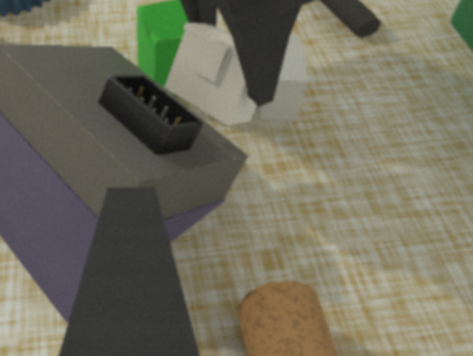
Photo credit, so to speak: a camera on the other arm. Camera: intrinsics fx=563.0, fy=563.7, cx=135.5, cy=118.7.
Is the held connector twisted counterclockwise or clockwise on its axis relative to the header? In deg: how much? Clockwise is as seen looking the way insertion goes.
3° counterclockwise
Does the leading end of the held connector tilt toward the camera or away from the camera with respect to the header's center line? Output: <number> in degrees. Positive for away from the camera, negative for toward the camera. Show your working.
If it were straight, the held connector would be seen about 69° from end-on
It's seen about 72° from end-on
Its back end leans 72 - 69 = 3° away from the camera, so its leading end points toward the camera
Final answer: -3
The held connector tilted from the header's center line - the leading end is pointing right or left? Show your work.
Leading end at [206, 104]
20 mm back along its center line: [228, 49]
If it were straight, that would be at [233, 52]
The difference has a component of 5.2 px left
At about 3.12 px/mm, that's 5.2 / 3.12 = 1.7 mm
Its back end leans asin(1.7 / 20) = 5° that way, so its leading end points right
Final answer: Right
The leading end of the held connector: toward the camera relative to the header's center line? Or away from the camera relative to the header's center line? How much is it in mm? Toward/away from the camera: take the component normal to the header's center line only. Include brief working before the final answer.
Leading end at [206, 104], header at [156, 99]
Gap along the axis ≈ 1.6 mm
Pushed straight in, it lands at [204, 108]
Its miss has a component of 12.3 px away from the camera
Scale that way ≈ 1.14 px/mm
Offset = 12.3 / 1.14 = 10.8 mm
Final answer: 10.8 mm away
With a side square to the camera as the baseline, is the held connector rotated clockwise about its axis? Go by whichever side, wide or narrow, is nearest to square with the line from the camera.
Yes
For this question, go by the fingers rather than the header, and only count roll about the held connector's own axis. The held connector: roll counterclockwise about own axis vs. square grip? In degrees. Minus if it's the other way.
25
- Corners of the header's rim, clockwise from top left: [112, 77], [143, 76], [199, 121], [170, 125]
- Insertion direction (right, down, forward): [-0.37, 0.82, 0.43]
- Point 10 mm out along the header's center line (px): [168, 72]
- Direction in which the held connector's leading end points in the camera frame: [-0.31, 0.88, 0.37]
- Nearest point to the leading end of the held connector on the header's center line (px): [157, 94]
